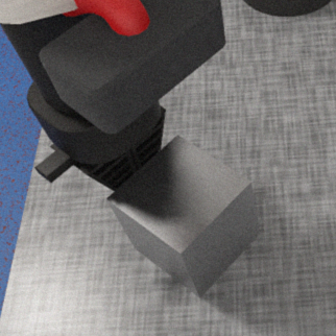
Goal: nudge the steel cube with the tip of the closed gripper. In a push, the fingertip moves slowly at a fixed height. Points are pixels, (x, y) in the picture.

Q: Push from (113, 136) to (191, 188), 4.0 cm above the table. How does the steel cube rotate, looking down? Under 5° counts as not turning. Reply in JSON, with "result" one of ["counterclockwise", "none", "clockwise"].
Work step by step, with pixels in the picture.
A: In the picture, it goes mostly right.
The center of mass is at (189, 217). Projected to the push's height, it's at (185, 207).
The push's line passes above the center of mass.
Pushing right, above the center of mass, turns it clockwise.
Answer: {"result": "clockwise"}
